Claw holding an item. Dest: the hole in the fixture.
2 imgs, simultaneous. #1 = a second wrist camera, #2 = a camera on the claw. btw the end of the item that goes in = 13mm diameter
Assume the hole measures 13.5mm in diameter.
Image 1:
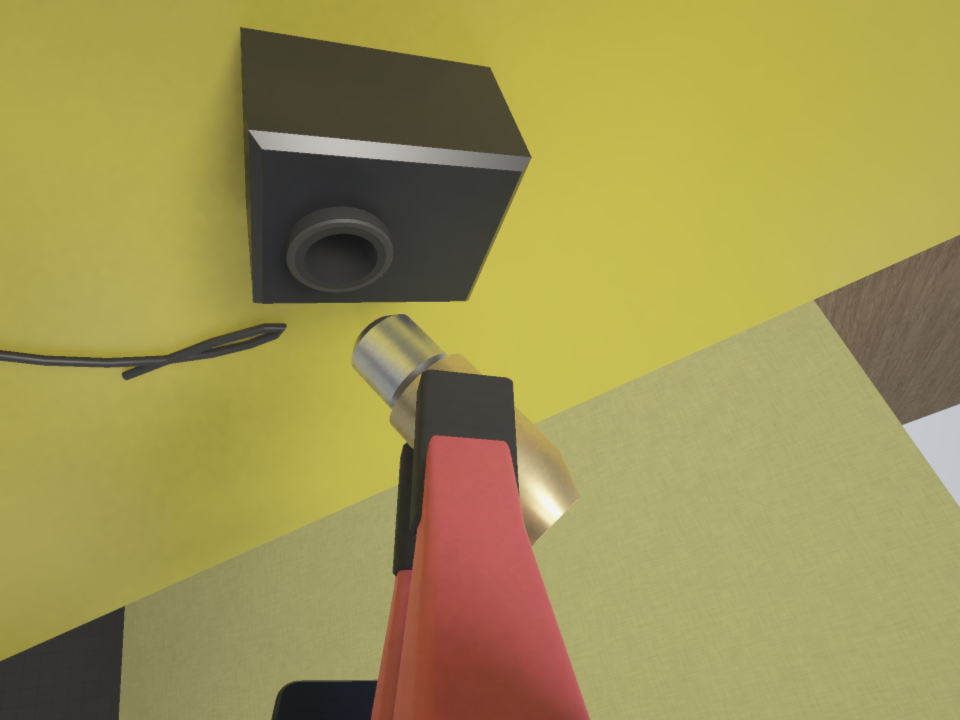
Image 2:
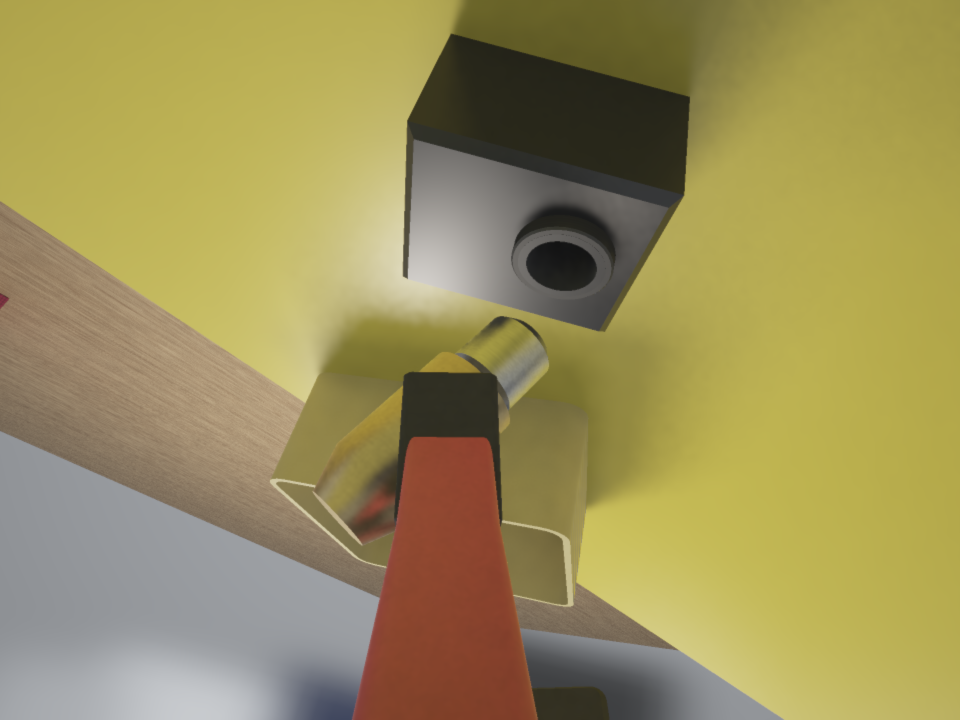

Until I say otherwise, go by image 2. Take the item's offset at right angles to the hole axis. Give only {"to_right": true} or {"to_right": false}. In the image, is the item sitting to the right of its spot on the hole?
{"to_right": false}
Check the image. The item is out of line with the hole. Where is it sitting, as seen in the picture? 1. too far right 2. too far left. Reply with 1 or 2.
2
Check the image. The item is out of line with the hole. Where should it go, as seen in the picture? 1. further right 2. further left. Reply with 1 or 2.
1
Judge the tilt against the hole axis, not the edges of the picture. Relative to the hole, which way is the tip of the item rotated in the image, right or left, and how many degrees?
Right, 29.1 degrees
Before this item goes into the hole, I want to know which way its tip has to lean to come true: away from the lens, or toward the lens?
Away from the lens
